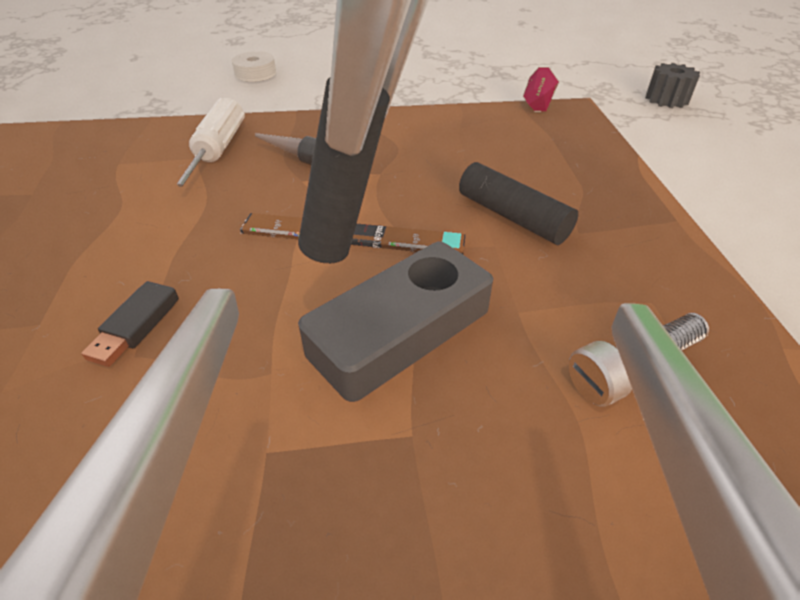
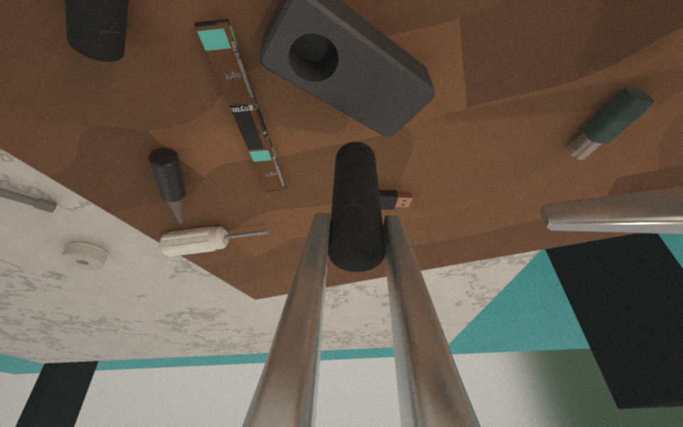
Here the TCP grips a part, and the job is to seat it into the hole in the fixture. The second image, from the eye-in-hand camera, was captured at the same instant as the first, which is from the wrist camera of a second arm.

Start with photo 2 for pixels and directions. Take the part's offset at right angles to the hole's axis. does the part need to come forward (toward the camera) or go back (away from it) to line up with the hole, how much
forward, 40.9 mm
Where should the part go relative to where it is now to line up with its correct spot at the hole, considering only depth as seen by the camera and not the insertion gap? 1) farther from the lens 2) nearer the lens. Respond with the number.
2
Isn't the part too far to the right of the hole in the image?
Yes
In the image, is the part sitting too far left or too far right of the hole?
Right
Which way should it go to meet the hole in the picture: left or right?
Left
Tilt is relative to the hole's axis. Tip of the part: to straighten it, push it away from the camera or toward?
Toward
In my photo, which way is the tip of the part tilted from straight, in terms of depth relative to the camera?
Away from the camera
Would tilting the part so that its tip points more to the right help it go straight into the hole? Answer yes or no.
no
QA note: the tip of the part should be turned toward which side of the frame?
Left
